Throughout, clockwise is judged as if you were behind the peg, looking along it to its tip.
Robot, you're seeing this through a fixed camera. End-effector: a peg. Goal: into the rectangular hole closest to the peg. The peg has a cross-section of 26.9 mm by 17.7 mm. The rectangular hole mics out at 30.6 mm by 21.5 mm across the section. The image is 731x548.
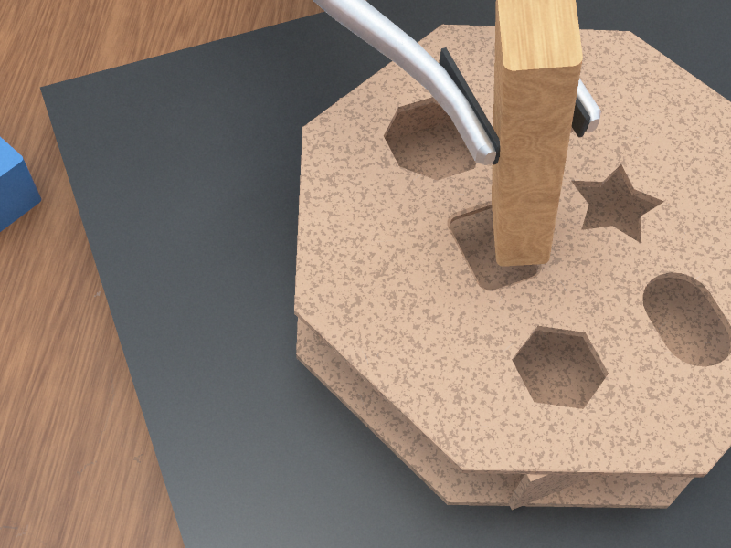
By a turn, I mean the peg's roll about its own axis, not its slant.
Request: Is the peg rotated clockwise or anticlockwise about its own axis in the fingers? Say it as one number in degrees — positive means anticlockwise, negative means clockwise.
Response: -21.2

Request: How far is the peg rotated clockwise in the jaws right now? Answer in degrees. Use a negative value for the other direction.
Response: 21.2
